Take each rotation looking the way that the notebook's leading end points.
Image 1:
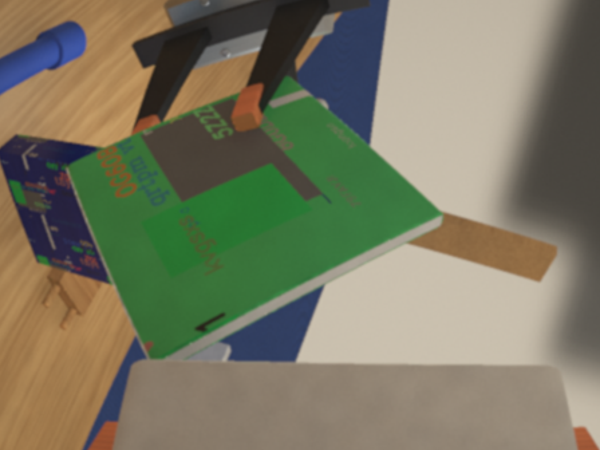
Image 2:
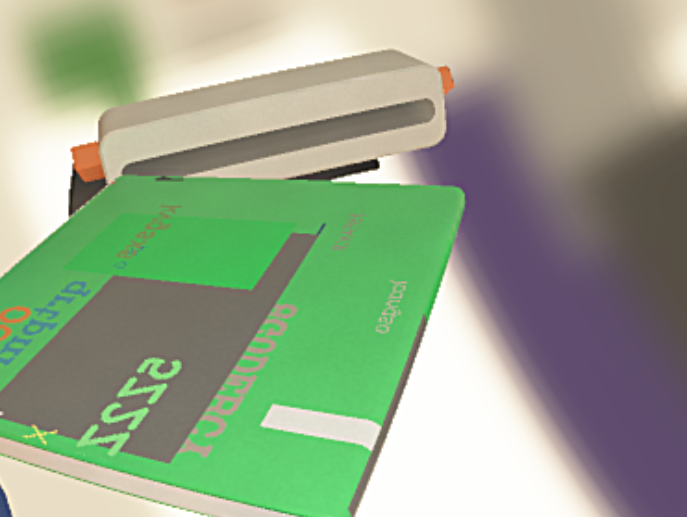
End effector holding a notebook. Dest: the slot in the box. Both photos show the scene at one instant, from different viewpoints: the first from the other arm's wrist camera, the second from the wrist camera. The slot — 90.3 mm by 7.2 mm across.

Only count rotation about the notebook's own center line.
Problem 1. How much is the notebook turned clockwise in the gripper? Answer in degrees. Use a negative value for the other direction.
-18
